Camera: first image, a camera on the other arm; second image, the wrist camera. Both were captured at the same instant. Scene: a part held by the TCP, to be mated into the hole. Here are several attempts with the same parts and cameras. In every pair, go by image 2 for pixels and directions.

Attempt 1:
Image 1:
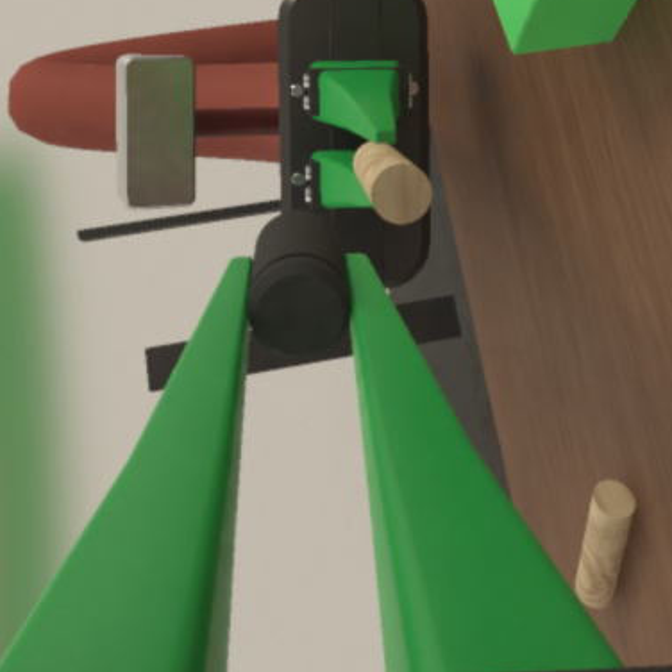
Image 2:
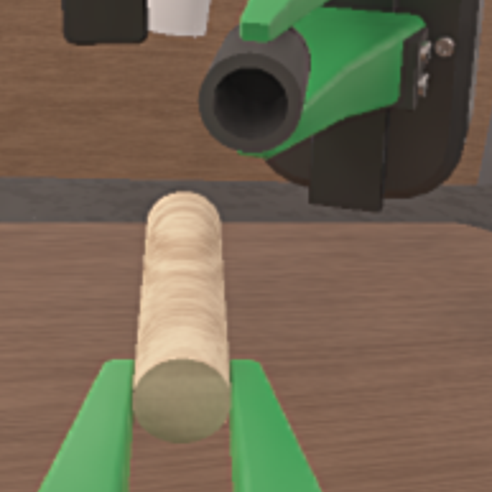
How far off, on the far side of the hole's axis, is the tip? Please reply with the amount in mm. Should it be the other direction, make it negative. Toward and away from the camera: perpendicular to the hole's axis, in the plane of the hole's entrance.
22.2
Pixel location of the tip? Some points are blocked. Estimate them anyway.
(183, 225)

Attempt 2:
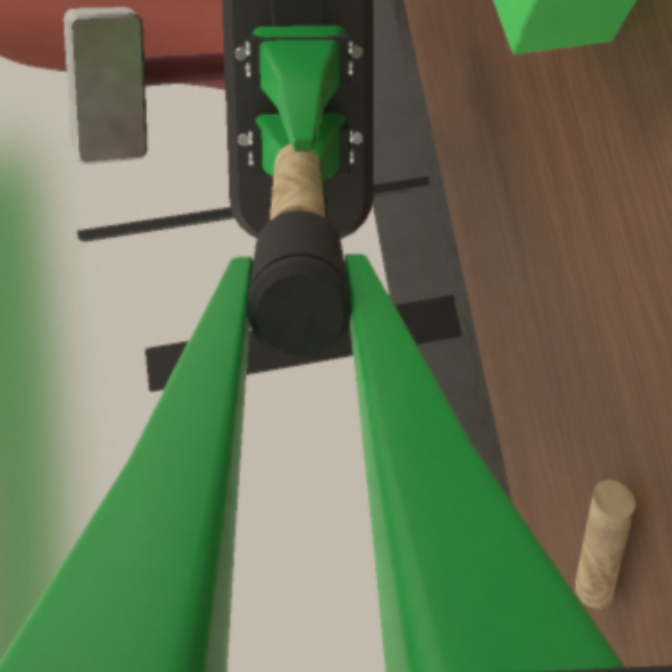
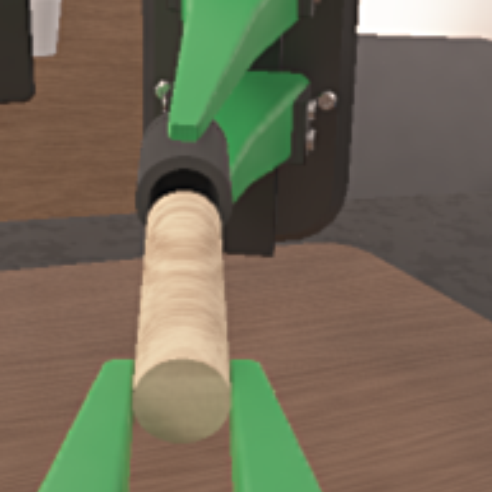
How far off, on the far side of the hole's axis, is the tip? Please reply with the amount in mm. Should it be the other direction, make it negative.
0.0
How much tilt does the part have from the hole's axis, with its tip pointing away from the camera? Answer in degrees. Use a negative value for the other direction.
0
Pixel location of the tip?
(183, 225)
